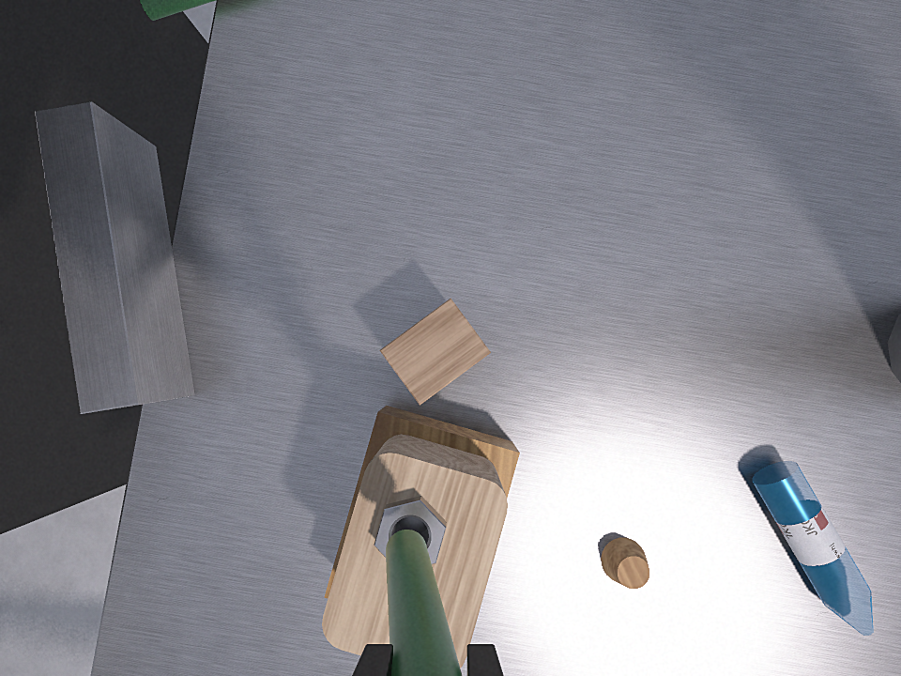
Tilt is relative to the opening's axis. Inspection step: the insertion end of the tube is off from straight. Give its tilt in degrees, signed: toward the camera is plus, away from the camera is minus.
-3°

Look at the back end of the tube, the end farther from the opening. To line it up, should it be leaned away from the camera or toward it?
Away

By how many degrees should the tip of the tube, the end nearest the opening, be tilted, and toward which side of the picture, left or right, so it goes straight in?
7° to the right

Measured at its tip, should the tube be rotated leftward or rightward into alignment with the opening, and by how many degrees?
Rightward, 7°

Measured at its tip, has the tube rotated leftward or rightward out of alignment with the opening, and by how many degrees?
Leftward, 7°

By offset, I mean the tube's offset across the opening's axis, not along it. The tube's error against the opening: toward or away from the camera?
Toward
